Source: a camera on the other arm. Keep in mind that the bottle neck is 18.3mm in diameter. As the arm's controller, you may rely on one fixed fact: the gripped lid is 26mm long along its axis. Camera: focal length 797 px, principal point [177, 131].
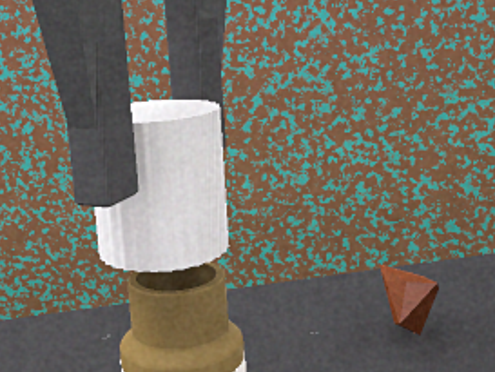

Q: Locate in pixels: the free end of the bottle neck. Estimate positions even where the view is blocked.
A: [176, 275]

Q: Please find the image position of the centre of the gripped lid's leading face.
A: [164, 248]

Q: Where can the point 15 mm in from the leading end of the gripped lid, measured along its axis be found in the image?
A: [157, 168]

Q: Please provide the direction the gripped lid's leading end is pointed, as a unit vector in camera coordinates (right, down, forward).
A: [0.07, 0.98, 0.19]

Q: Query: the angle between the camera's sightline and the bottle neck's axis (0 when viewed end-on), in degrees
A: 69 deg

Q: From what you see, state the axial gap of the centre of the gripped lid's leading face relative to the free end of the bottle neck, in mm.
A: 5.8 mm

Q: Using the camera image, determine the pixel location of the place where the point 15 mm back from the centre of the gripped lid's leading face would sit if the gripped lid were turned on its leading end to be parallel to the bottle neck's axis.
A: [157, 168]

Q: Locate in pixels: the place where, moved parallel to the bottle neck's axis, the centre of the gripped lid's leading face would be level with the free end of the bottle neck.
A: [166, 278]

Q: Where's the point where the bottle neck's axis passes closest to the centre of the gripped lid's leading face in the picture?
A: [173, 245]
